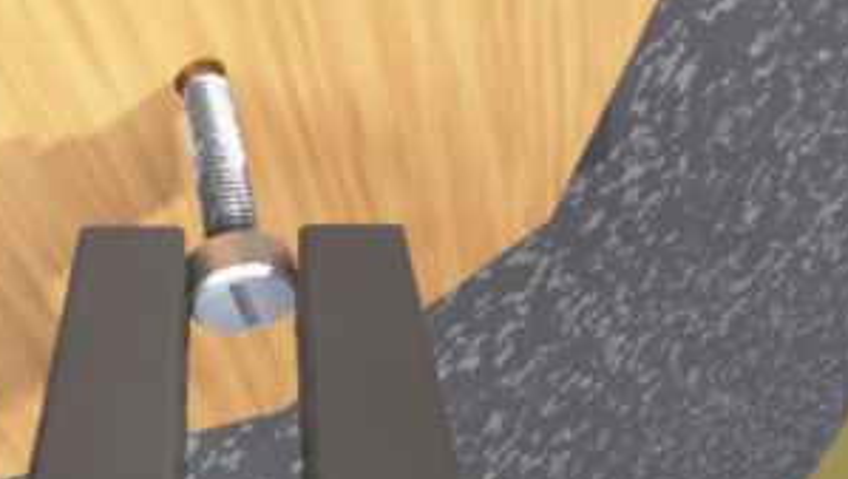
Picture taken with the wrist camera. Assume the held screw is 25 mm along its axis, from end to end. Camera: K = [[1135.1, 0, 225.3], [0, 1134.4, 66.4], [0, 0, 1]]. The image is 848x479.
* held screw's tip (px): [206, 91]
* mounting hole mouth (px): [200, 78]
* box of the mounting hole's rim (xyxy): [174, 58, 225, 98]
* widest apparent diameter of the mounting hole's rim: 55 px
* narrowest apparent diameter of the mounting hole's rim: 37 px
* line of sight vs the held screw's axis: 45°
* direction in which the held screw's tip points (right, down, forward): [-0.14, -0.69, 0.71]
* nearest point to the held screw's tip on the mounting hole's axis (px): [206, 91]
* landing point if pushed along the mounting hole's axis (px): [200, 78]

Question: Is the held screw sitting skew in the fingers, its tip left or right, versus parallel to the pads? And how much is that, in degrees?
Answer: left, 8°

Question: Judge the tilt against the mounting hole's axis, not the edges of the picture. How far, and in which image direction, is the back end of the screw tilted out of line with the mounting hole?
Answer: 11° to the left

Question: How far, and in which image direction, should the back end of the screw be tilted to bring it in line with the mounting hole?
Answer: 11° to the right

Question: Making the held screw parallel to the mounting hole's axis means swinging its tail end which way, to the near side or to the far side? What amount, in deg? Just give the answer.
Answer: far side, 4°

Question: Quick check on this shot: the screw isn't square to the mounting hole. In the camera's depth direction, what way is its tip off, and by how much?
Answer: Away from the camera, 4°
